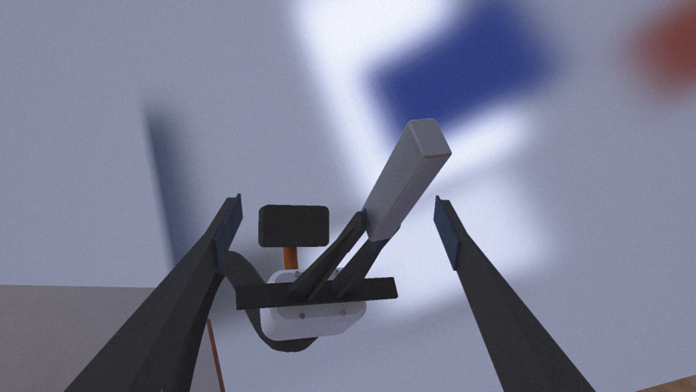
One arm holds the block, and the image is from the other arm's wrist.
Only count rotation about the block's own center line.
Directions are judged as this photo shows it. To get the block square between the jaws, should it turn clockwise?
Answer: Yes
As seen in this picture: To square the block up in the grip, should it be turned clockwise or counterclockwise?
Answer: Clockwise
